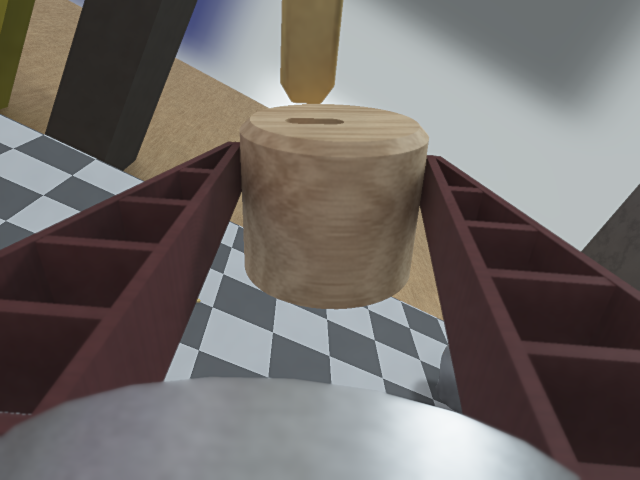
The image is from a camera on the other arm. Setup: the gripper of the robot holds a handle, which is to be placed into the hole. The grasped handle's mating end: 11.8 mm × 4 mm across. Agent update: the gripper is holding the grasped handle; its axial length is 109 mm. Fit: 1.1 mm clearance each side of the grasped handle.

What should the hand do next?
Swing the handle's back end 2° to the left and 15° away from the viewer, pivoting on its leading end. Move the handle 2.0 mm to the right and 5.7 mm away from the viewer. Then guide it straight in.

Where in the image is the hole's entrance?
(314, 121)

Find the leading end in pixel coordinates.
(306, 101)

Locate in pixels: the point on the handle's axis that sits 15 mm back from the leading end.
(310, 30)

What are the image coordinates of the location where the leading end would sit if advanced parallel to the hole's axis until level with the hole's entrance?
(305, 126)

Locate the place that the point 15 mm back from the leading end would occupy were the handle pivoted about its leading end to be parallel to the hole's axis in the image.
(308, 26)
